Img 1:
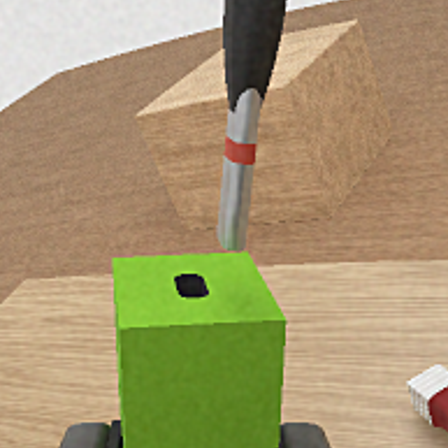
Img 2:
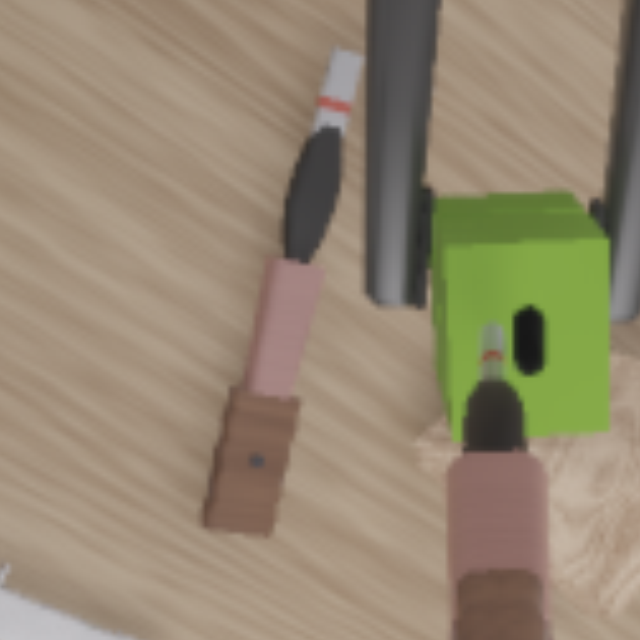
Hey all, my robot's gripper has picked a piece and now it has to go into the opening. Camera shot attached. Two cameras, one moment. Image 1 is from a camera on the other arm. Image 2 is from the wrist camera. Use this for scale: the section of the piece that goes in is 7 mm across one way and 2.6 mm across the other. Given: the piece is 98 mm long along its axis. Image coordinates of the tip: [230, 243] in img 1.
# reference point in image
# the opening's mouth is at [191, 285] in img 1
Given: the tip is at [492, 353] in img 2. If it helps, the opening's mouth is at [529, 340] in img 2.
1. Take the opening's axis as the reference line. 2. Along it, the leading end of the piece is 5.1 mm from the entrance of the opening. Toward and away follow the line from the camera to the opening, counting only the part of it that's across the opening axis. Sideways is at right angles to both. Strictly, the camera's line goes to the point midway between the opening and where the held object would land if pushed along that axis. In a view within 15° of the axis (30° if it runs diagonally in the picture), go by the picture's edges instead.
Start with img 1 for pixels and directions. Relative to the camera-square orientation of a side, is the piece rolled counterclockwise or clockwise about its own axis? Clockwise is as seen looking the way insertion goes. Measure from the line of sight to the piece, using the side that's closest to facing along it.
counterclockwise

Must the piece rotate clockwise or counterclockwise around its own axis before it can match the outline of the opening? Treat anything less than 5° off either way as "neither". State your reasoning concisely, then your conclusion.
Across its tip, its midline runs from [219, 242] to [241, 243]
Matched to the opening, that would run from [219, 242] to [241, 243]
So it's rolled about 0°
Answer: neither

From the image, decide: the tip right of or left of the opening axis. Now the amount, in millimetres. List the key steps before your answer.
Tip at [230, 243], opening at [191, 285]
Gap along the axis ≈ 5.1 mm
Pushed straight in, it lands at [229, 284]
Its miss has a component of 38.8 px right
Scale that way ≈ 8.61 px/mm
Offset = 38.8 / 8.61 = 4.5 mm
Answer: right, 4.5 mm

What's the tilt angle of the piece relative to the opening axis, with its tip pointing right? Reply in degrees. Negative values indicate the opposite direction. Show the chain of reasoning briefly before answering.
Tip at [230, 243]
20 mm back along its center line: [247, 68]
If it were straight, that would be at [233, 68]
The difference has a component of 15.2 px right
At about 9.36 px/mm, that's 15.2 / 9.36 = 1.6 mm
Its rear end leans asin(1.6 / 20) = 5° that way, so its tip points left
Answer: -5
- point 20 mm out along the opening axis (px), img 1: [190, 114]
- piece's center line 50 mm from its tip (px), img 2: [498, 550]
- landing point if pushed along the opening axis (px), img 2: [487, 340]

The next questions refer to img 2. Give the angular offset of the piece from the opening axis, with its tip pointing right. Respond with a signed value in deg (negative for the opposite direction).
6
